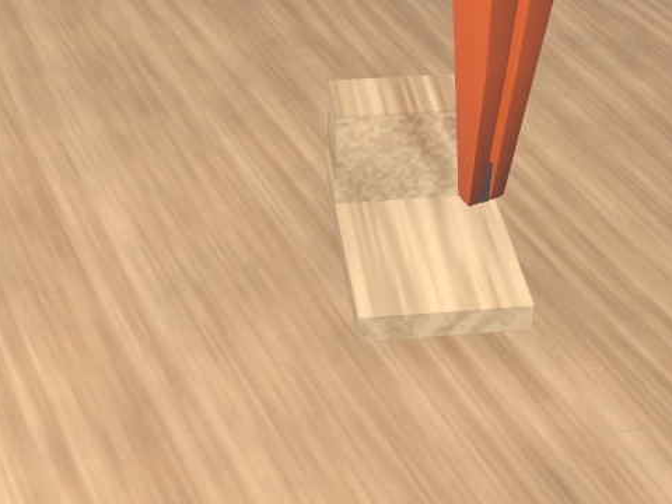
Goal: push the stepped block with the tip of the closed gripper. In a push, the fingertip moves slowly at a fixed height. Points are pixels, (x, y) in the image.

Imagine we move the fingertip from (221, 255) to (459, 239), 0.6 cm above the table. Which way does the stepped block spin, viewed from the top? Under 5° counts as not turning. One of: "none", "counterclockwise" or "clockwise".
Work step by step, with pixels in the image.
In the image, it goes mostly right.
The center of mass is at (417, 190). Projected to the push's height, it's at (415, 215).
The push's line passes below the center of mass.
Pushing right, below the center of mass, turns it counterclockwise.
Answer: counterclockwise
